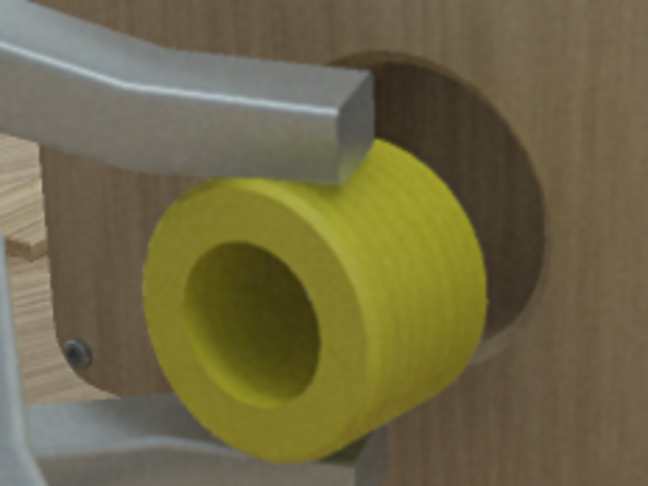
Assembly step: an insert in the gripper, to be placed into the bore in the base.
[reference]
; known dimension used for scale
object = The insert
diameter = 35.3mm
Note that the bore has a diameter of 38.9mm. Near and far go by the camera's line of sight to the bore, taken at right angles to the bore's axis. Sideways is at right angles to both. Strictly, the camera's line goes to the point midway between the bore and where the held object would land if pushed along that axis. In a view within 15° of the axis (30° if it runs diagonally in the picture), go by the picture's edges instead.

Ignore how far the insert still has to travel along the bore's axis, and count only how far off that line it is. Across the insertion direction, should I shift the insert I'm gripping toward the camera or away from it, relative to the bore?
I should shift it toward the camera.

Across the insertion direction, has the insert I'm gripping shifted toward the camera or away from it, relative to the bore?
It has shifted away from the camera.

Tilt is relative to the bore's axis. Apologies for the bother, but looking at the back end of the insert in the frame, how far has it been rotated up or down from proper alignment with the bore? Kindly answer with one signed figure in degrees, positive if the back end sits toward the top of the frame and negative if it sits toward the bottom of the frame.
+3.2°

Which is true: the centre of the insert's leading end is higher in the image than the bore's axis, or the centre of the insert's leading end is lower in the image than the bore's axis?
Lower

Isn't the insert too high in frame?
No

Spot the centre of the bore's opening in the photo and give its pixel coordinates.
(401, 214)

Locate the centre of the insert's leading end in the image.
(364, 272)

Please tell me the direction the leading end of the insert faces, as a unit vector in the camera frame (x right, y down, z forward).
[0.68, -0.27, 0.68]

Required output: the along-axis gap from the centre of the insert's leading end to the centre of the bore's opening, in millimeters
8.2

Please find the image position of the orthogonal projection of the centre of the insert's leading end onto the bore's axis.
(364, 234)

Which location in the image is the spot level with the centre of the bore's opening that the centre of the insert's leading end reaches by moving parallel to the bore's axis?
(401, 251)

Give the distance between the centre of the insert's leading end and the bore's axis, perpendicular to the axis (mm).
5.2

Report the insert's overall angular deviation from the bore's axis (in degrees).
4.1
